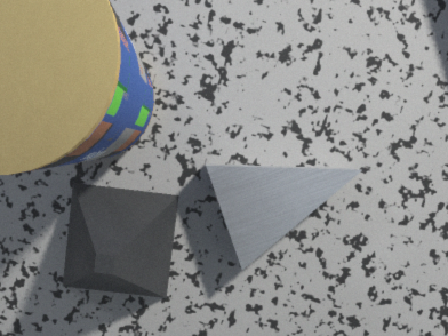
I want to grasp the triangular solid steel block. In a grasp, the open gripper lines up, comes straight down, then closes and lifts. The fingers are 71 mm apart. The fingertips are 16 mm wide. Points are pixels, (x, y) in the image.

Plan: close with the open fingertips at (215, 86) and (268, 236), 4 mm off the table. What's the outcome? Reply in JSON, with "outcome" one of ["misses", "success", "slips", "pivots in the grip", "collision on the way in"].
{"outcome": "collision on the way in"}
